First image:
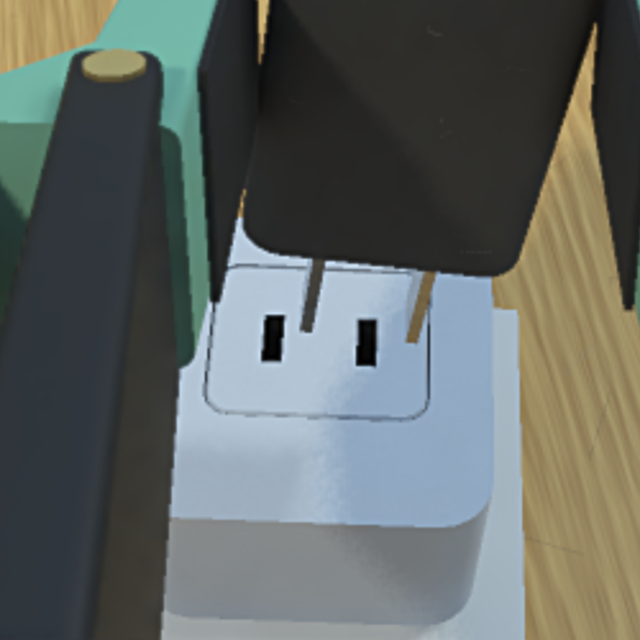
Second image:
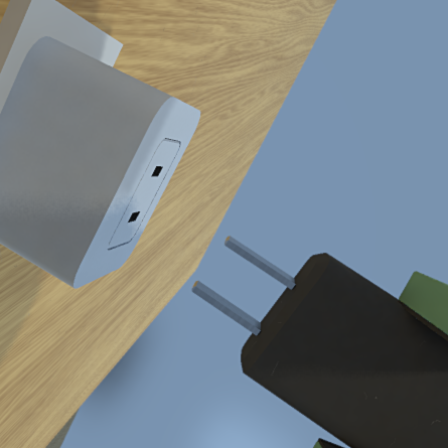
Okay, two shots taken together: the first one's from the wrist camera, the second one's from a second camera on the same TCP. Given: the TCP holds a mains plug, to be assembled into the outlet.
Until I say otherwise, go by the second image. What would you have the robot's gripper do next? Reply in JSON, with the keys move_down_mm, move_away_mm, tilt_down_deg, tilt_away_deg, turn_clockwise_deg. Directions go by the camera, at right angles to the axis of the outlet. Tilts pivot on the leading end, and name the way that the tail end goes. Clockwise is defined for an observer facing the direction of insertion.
{"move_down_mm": -6.8, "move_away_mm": 9.8, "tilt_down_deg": -5, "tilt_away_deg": -7, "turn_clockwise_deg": 0}
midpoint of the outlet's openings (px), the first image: [320, 340]
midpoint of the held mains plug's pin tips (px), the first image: [359, 319]
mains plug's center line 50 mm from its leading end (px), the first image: [428, 8]
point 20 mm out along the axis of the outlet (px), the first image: [321, 255]
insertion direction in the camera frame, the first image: [-0.06, 0.60, 0.80]
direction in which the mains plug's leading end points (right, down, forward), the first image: [-0.17, 0.66, 0.73]
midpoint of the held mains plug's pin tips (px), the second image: [209, 262]
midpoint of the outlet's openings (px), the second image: [145, 194]
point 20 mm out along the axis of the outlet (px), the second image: [217, 233]
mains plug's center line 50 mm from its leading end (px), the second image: [408, 395]
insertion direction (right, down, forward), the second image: [-0.83, -0.48, 0.27]
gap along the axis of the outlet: 22 mm
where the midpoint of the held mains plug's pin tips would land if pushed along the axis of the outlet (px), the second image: [124, 215]
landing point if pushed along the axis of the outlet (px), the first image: [354, 411]
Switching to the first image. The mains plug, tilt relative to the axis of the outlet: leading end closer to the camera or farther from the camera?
closer
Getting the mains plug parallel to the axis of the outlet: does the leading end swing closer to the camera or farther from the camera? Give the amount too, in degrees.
farther, 6°
